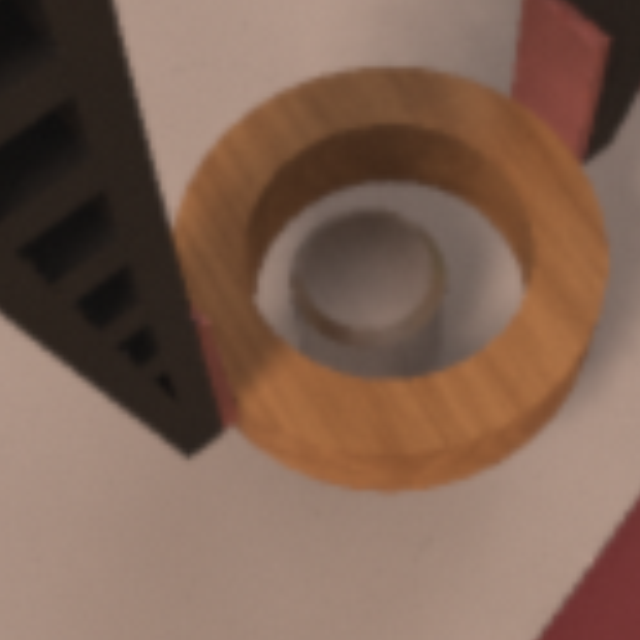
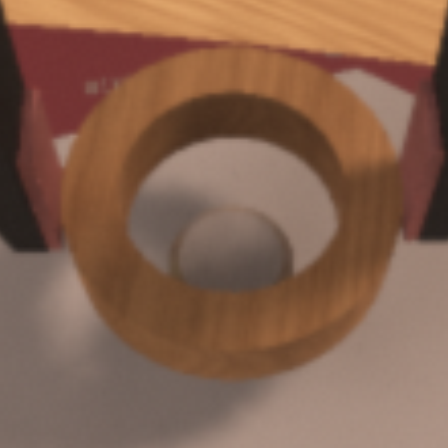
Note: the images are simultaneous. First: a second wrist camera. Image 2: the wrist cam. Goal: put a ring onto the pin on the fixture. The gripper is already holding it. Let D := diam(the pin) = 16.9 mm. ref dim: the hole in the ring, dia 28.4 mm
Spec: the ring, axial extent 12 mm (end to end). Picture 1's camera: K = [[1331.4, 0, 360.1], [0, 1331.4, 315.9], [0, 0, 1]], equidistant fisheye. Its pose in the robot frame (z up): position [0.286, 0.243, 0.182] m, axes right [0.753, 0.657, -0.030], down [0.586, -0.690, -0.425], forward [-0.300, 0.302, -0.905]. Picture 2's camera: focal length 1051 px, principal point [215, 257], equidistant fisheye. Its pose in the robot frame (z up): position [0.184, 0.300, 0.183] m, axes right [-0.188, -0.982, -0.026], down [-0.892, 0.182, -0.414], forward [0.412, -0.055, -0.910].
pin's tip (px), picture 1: [367, 269]
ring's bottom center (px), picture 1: [390, 297]
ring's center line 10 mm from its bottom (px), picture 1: [389, 253]
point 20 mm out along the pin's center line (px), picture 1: [361, 171]
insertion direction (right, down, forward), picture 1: [0.03, 0.42, 0.90]
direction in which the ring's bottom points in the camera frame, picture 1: [0.03, 0.42, 0.91]
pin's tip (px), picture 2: [230, 257]
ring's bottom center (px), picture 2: [232, 228]
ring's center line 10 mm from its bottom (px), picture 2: [231, 193]
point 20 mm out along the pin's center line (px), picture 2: [228, 185]
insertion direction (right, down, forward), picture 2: [0.03, 0.41, 0.91]
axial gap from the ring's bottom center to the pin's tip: 0.0002 m
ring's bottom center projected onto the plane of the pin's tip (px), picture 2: [232, 228]
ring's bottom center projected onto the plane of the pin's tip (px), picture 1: [390, 298]
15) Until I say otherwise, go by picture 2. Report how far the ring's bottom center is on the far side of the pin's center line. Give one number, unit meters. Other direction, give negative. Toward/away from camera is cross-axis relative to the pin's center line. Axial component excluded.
0.0042
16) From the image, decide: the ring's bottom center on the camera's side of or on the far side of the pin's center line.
far side
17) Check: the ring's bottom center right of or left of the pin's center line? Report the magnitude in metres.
0.0003 m right
